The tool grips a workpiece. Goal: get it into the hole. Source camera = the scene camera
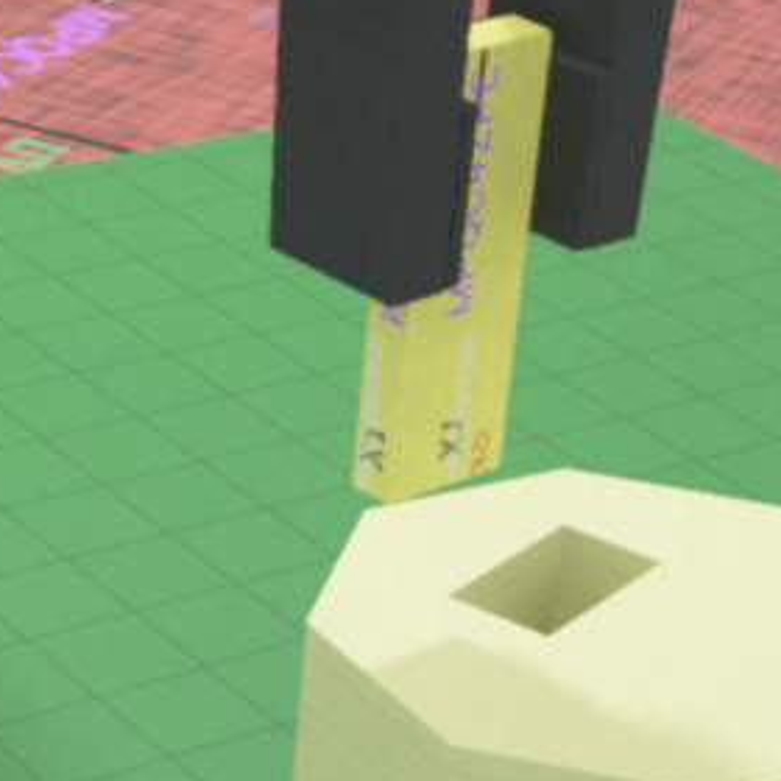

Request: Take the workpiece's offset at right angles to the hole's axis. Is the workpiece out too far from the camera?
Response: No
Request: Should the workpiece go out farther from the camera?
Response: Yes
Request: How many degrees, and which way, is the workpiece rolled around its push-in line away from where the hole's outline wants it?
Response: 11.5° clockwise.
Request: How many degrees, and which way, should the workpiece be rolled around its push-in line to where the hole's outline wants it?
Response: 11.5° counterclockwise.
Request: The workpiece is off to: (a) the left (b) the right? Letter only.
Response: a
